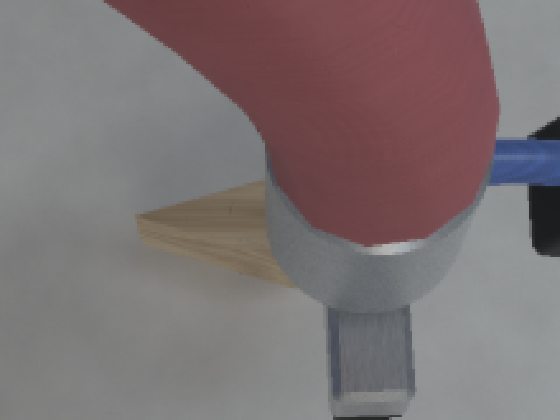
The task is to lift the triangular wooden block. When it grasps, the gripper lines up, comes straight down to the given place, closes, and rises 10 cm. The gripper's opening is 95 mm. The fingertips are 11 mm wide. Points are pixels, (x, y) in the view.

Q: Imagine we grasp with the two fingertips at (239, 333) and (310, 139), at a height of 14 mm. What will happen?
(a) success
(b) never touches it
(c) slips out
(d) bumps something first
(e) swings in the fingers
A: a
